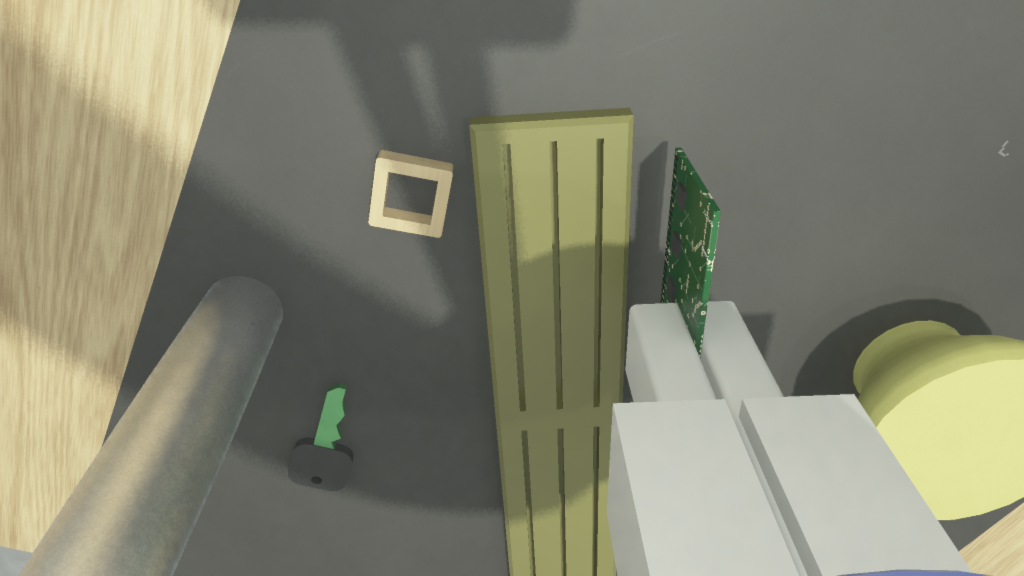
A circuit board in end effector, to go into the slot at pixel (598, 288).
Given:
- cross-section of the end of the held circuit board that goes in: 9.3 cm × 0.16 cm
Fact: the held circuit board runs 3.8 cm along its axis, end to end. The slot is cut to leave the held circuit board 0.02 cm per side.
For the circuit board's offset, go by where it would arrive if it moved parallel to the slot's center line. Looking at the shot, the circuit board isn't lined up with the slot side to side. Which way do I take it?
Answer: Left
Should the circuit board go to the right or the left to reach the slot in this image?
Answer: The left
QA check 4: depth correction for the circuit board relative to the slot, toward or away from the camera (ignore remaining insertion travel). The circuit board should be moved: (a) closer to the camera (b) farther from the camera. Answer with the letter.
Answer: a
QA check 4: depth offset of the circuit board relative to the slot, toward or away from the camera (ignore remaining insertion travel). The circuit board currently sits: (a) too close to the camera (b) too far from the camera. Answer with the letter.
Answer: b
